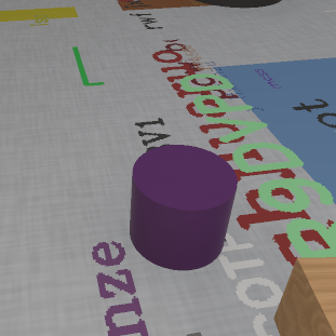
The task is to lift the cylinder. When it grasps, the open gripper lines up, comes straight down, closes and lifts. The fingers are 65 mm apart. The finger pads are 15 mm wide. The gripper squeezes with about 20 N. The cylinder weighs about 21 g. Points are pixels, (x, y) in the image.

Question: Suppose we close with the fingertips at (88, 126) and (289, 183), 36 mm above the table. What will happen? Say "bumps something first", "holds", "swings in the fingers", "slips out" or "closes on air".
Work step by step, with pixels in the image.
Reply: Way in: clear.
Between the pads: nothing. They close 9 mm short of it.
Answer: closes on air
